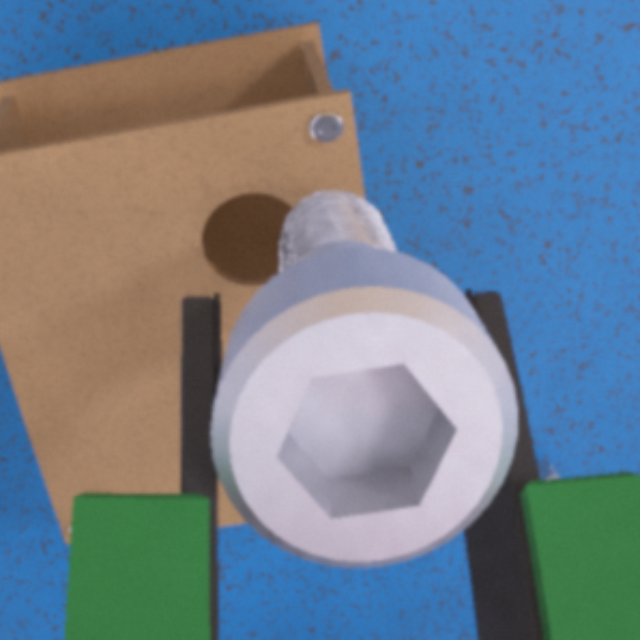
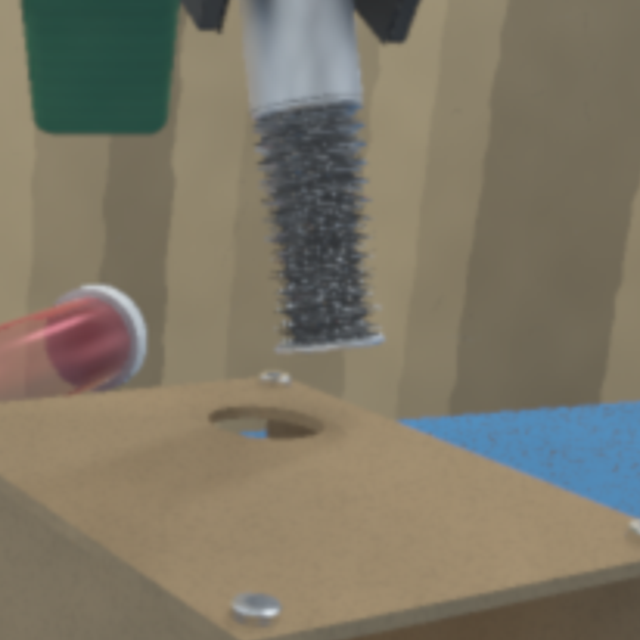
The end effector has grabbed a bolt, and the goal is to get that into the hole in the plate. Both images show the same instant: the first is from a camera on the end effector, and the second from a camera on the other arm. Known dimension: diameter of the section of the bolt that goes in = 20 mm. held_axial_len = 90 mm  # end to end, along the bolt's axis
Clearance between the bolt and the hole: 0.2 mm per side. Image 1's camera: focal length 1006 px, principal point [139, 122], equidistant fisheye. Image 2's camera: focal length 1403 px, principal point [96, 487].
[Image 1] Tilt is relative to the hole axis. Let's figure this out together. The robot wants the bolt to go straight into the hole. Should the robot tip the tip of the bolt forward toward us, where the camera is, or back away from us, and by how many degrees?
Forward toward us, 15 degrees.
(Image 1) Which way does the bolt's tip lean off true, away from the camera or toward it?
Away
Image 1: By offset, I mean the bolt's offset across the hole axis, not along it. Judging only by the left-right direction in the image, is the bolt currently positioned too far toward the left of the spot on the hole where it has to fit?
No
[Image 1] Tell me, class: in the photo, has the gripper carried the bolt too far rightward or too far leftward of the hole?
It has carried it too far rightward.
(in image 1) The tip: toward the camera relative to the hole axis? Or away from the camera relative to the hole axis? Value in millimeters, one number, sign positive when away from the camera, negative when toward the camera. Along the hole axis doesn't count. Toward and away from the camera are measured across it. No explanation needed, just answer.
-2.4
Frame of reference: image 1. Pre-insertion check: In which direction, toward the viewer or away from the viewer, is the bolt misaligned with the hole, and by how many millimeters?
Toward the viewer, 2.4 mm
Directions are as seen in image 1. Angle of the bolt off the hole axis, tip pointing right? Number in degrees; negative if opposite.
2
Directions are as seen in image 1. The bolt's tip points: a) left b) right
b
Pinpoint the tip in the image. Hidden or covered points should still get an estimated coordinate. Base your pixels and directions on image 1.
[333, 241]
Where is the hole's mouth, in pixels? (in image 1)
[253, 240]
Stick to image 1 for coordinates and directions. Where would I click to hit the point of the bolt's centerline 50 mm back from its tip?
[347, 322]
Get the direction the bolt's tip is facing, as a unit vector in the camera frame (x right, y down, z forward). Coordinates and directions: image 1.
[0.15, -0.11, 0.98]
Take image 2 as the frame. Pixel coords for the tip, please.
[330, 348]
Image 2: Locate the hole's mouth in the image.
[265, 421]
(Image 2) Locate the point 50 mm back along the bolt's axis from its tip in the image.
[301, 61]
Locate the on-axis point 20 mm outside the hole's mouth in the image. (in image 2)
[276, 308]
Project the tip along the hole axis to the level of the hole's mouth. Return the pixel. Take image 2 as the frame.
[323, 410]
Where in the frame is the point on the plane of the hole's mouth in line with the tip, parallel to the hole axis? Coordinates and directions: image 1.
[326, 214]
